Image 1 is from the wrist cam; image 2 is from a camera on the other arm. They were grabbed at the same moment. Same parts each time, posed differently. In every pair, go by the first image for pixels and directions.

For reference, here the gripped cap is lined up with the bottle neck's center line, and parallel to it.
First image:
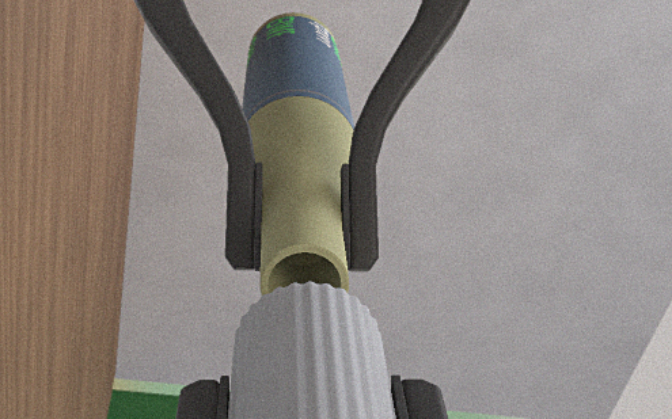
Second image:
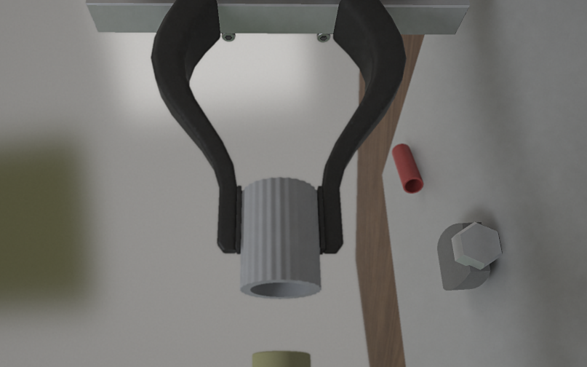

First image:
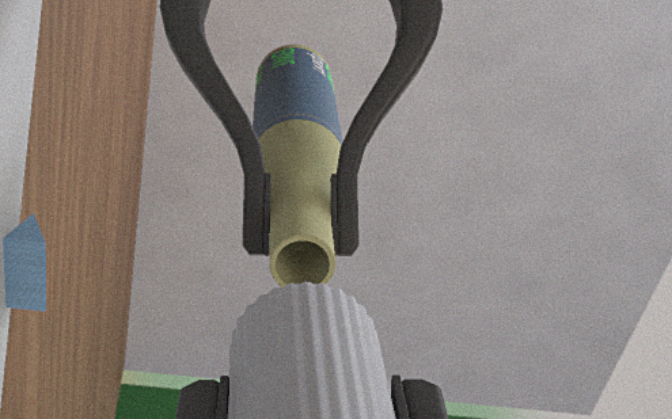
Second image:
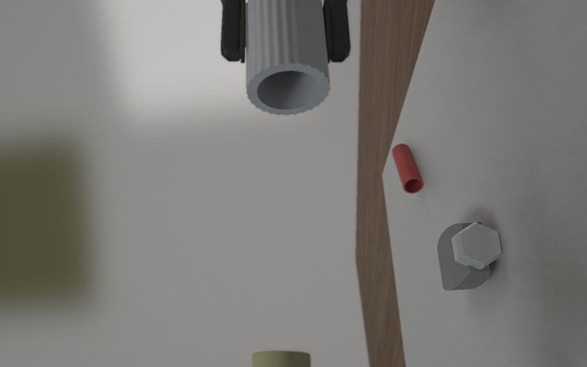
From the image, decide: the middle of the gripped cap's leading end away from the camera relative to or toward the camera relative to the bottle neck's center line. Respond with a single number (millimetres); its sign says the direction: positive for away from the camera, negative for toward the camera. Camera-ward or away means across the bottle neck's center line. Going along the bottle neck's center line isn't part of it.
-23.1
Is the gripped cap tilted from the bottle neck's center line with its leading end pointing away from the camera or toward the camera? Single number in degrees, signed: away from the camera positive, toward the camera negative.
0
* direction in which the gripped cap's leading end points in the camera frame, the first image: [-0.04, -0.26, 0.97]

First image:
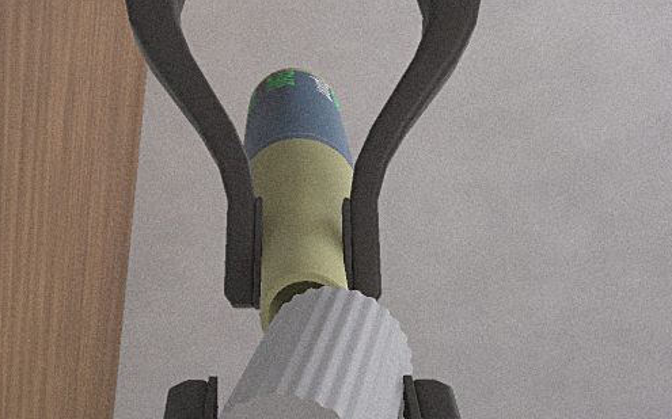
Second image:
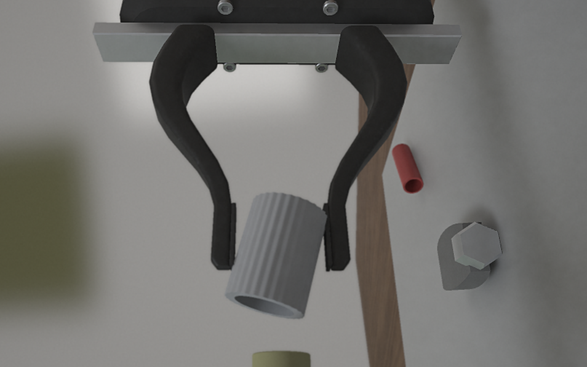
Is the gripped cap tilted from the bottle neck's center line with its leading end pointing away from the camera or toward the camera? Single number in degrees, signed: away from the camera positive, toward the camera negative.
2
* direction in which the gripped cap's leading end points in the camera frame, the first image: [0.25, -0.14, 0.96]

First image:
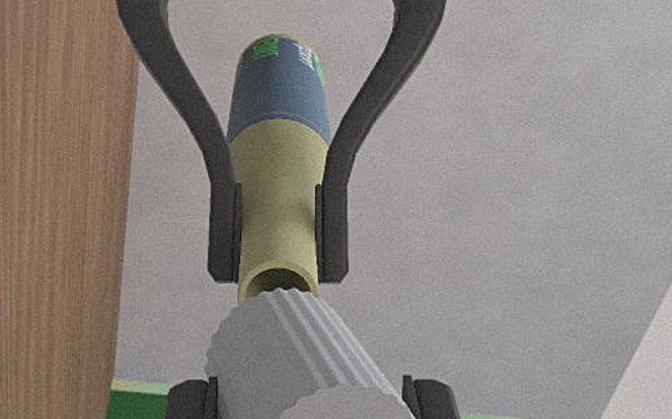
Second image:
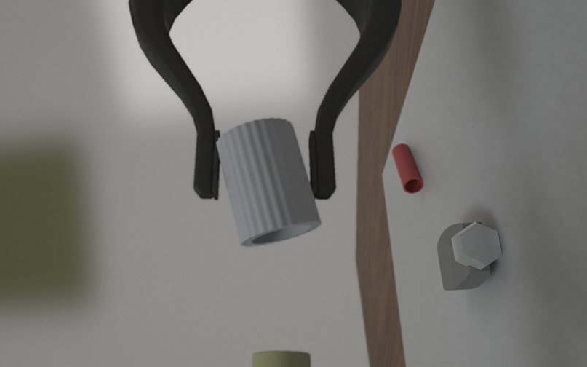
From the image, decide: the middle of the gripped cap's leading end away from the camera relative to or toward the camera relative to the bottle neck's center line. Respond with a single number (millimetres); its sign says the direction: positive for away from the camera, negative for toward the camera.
-8.0
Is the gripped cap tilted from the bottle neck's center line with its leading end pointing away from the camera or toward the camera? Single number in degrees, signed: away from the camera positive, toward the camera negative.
10
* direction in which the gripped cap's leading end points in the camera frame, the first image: [-0.26, -0.09, 0.96]

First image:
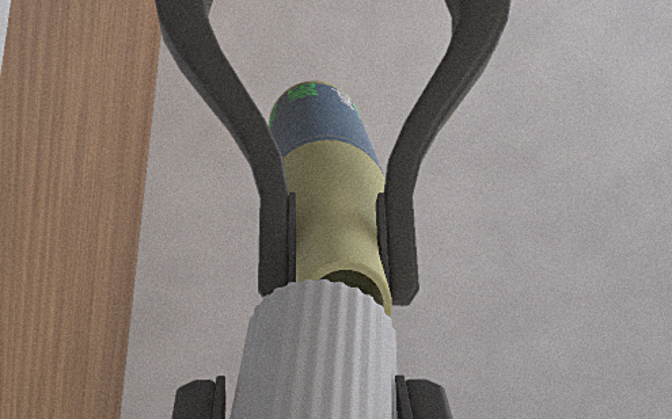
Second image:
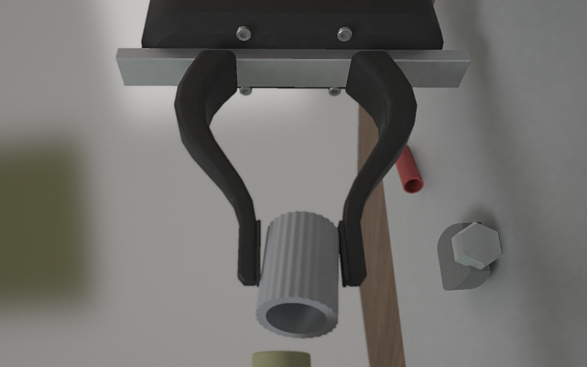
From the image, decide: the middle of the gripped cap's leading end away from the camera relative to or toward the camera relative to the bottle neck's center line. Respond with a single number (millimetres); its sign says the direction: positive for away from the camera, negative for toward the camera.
0.1
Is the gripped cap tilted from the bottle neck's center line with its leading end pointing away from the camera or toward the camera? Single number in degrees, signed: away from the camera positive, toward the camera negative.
-17
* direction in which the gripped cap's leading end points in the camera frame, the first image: [0.10, -0.41, 0.91]

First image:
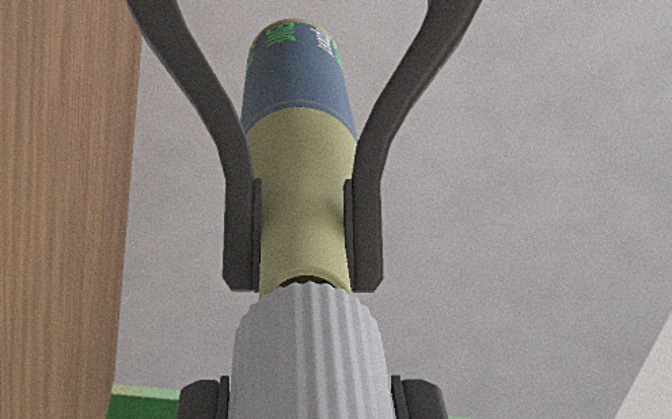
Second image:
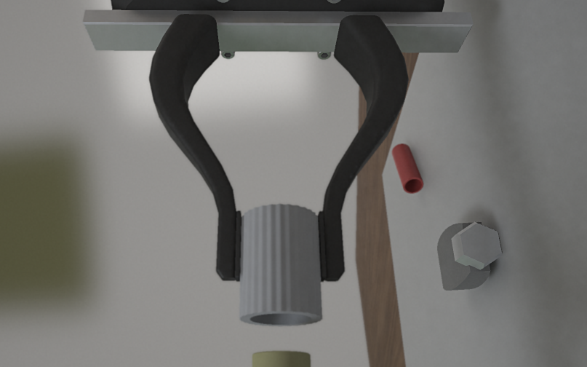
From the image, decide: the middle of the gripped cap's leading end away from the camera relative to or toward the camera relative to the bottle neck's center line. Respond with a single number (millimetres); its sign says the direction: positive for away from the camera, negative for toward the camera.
0.5
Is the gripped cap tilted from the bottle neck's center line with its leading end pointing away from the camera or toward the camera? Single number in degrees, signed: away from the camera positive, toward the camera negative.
0
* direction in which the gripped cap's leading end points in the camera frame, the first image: [-0.01, -0.26, 0.97]
